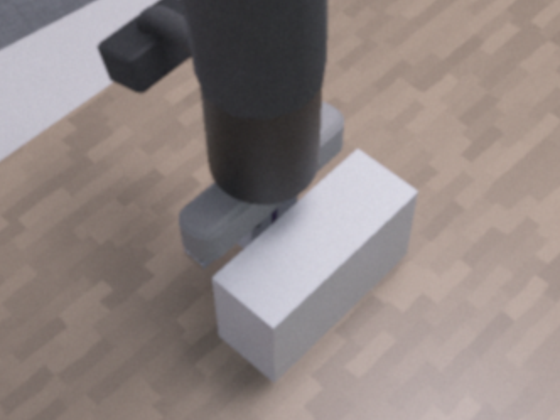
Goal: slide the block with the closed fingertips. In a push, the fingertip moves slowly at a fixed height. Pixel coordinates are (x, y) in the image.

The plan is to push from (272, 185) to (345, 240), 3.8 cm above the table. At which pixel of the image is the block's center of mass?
(316, 265)

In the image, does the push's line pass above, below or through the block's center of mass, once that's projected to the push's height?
Above it

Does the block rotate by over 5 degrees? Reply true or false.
true
